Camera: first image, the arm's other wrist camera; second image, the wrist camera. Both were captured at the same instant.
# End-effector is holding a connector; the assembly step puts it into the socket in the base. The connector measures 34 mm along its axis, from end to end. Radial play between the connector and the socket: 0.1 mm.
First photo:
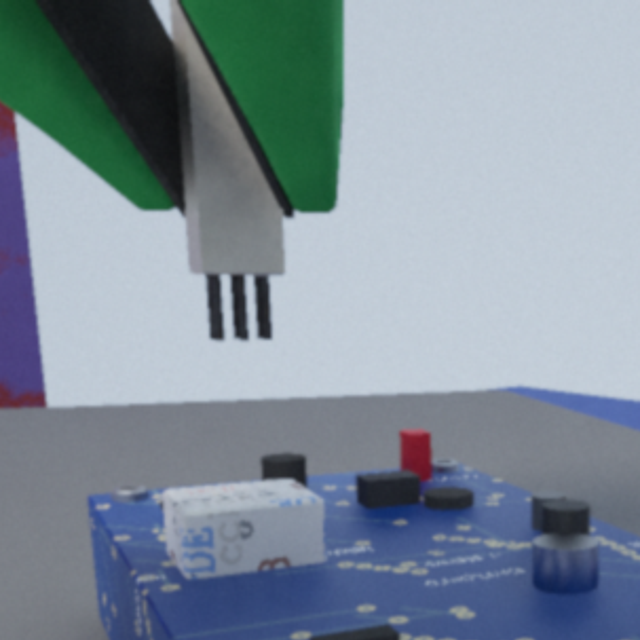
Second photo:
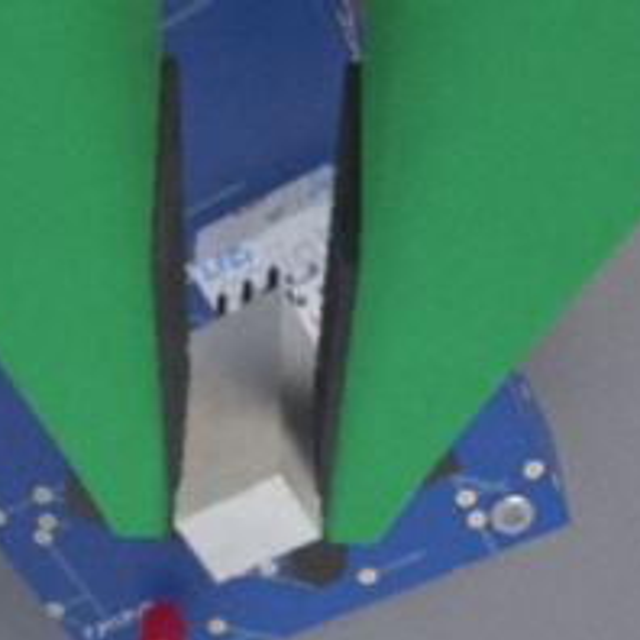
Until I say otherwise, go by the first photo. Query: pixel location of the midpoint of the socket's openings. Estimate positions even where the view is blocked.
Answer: x=242, y=494

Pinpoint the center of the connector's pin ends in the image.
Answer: x=241, y=339

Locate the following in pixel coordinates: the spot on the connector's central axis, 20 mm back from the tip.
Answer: x=229, y=143

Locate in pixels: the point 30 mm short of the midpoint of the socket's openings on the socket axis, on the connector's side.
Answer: x=225, y=238

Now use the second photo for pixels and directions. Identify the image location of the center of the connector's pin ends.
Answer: x=255, y=296

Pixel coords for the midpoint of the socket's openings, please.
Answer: x=295, y=292

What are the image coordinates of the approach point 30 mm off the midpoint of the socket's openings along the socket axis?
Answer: x=297, y=462

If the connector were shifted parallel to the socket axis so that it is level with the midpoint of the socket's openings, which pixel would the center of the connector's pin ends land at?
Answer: x=258, y=197

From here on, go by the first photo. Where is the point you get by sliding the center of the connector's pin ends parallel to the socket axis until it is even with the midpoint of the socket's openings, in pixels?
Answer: x=252, y=512

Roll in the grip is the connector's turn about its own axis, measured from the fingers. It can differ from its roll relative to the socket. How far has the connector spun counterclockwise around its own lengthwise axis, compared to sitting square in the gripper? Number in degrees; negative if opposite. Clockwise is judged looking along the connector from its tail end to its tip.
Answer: +32

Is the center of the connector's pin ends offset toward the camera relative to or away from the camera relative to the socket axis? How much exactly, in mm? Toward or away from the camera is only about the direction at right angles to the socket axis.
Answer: Toward, 10 mm
